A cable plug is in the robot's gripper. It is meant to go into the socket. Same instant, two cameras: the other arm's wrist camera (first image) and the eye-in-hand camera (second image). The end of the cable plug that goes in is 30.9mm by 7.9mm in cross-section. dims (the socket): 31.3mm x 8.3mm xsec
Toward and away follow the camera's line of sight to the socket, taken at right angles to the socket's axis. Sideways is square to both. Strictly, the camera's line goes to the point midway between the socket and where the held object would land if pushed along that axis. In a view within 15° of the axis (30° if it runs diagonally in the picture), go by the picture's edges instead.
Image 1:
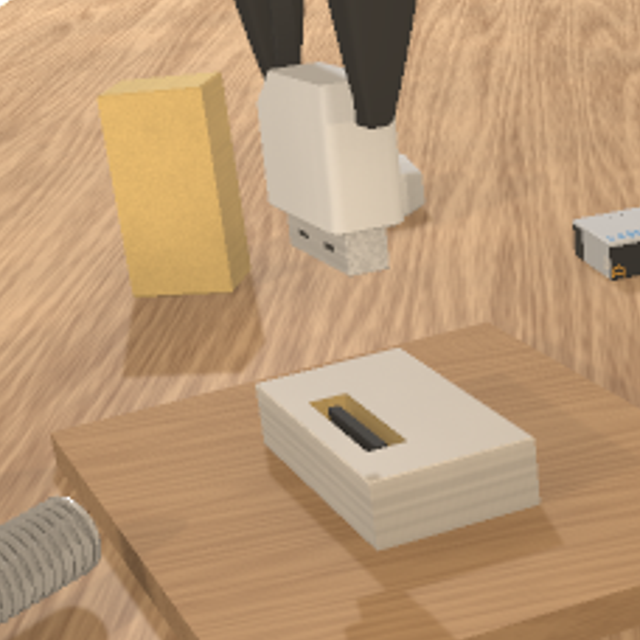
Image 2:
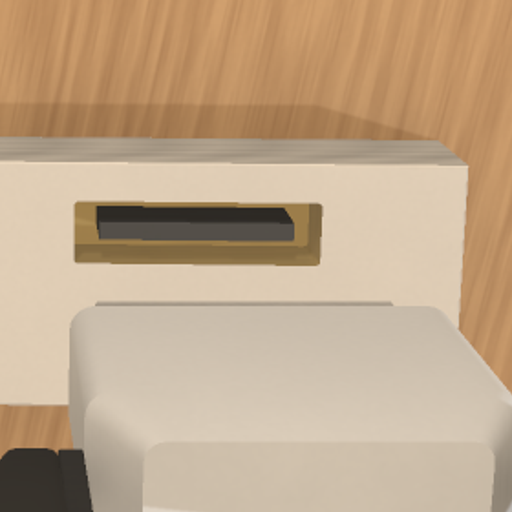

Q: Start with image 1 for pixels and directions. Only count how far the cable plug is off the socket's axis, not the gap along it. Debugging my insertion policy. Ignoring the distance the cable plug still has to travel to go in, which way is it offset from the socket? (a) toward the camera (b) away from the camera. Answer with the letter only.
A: b
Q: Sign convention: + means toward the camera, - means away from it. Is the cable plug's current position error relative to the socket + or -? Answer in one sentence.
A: The error is -.
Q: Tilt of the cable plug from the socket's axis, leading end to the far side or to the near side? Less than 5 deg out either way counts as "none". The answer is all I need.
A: none
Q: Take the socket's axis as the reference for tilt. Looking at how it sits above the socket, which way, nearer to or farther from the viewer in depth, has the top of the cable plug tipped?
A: Away from the viewer
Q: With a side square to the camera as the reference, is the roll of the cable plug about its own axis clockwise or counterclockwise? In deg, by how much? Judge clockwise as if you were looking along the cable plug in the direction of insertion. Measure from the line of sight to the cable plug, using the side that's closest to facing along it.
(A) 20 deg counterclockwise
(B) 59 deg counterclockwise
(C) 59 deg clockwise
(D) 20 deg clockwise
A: A
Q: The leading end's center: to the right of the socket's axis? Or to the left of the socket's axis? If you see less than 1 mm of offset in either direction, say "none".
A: none
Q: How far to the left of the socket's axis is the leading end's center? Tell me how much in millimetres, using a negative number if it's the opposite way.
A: -0.6
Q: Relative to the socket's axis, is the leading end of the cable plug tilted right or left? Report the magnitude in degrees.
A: Left, 1 deg
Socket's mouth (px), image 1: (356, 421)
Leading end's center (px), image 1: (338, 256)
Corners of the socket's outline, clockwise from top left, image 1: (307, 402), (346, 392), (408, 441), (367, 452)
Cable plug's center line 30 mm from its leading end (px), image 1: (321, 91)
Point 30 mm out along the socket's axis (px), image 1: (336, 271)
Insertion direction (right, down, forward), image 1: [0.13, 0.90, 0.43]
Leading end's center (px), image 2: (242, 335)
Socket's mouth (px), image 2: (197, 233)
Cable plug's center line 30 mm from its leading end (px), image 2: (308, 480)
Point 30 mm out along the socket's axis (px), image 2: (232, 318)
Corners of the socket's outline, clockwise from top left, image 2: (74, 201), (322, 203), (320, 266), (73, 263)
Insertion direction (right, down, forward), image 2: [0.03, -0.17, 0.98]
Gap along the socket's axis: 32.5 mm
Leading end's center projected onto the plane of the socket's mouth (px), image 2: (202, 240)
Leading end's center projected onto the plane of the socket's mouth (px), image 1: (359, 419)
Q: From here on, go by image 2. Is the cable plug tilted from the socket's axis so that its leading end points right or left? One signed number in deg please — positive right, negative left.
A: -1
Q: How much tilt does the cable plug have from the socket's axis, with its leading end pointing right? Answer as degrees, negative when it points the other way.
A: -1
